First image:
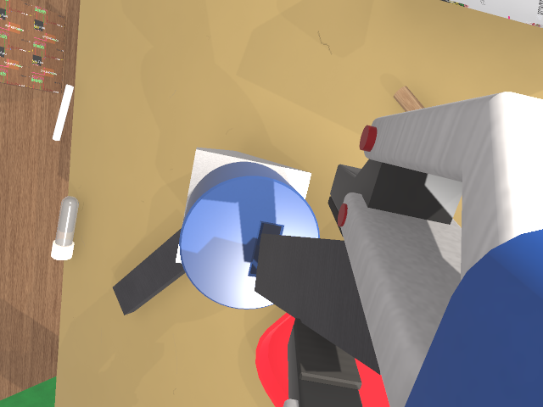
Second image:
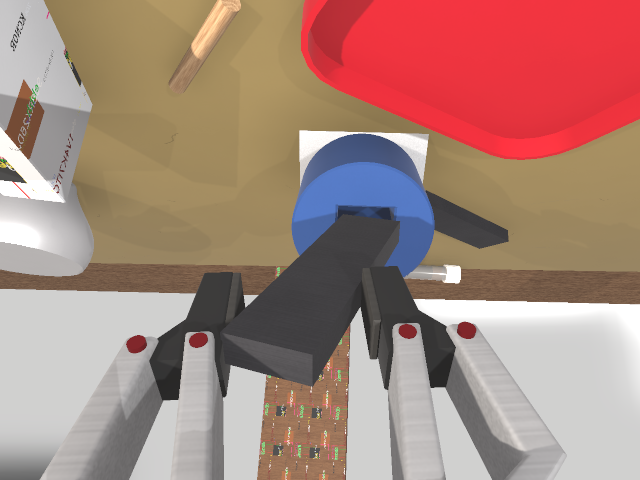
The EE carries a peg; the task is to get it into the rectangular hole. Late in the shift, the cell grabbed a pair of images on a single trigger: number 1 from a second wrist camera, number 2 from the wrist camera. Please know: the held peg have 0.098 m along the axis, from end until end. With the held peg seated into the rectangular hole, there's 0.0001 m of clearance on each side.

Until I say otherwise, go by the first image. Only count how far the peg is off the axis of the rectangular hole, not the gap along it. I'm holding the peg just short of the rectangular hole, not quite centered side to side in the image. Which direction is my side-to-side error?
Leftward.
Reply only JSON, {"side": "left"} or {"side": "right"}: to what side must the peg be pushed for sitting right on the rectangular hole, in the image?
{"side": "right"}
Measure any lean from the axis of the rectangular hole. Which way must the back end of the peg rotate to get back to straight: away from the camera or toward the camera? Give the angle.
Away from the camera, 13°
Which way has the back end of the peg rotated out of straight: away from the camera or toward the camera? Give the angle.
Toward the camera, 13°
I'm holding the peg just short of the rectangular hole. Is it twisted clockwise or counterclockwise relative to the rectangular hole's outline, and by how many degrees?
Counterclockwise, 2 degrees.
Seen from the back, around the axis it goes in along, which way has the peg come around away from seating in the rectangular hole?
Counterclockwise
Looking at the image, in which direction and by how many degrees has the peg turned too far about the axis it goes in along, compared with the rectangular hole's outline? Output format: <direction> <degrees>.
counterclockwise 2
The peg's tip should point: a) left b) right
b
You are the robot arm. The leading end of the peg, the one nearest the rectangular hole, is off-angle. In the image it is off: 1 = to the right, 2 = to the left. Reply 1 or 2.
2
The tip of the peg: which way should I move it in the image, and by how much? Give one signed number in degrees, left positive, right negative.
-14°
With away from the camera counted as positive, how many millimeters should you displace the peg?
-1.6 mm
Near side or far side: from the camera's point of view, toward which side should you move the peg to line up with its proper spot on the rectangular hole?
Near side
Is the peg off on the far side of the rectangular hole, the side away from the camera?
Yes
